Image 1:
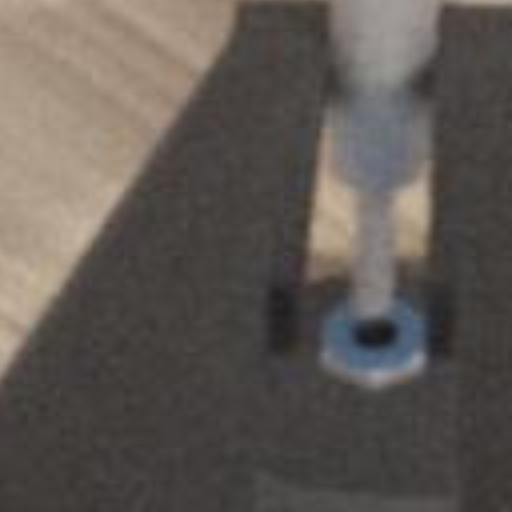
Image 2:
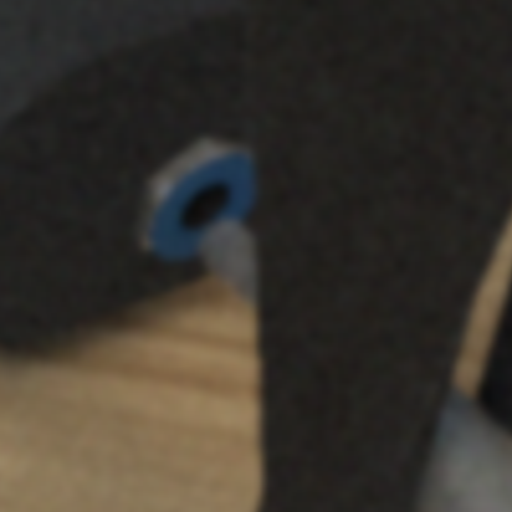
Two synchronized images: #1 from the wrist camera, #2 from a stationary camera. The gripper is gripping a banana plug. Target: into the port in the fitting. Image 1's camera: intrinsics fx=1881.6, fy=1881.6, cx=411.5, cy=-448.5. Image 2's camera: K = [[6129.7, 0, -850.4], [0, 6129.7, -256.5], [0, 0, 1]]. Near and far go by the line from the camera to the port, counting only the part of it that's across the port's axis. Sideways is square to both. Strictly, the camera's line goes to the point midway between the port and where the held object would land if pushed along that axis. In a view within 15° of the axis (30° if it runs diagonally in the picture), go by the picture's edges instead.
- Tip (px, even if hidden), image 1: [371, 306]
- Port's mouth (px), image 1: [374, 333]
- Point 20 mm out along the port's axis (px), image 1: [375, 154]
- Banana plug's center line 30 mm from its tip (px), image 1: [381, 50]
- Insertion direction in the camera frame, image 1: [-0.01, 0.95, 0.31]
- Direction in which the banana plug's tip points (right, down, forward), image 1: [-0.04, 0.92, 0.39]
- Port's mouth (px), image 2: [205, 206]
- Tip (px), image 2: [215, 236]
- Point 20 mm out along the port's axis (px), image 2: [368, 381]
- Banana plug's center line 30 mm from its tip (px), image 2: [460, 482]
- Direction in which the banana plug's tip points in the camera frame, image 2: [-0.45, -0.52, 0.73]
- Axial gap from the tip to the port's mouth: 0.0014 m
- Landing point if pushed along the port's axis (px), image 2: [204, 225]
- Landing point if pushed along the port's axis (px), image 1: [371, 318]

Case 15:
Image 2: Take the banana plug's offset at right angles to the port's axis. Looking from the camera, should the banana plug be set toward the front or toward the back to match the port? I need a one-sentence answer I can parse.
It should be set toward the front.

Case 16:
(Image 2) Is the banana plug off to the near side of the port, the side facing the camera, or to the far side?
far

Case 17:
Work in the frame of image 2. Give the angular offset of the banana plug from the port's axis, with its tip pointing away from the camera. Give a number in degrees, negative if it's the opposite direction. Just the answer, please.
5

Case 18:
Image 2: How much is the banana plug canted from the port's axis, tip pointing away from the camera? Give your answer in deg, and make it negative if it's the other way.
5

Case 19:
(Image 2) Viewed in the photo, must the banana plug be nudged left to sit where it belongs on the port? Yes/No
No
